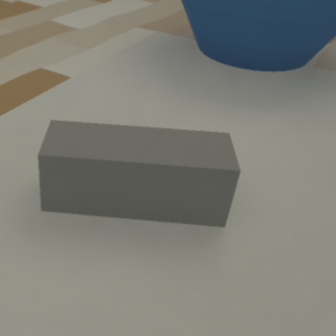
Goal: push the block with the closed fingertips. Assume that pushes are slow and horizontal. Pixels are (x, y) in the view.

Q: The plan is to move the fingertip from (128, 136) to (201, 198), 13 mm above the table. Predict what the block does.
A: It slides, and turns clockwise by about 35° (seen from above).
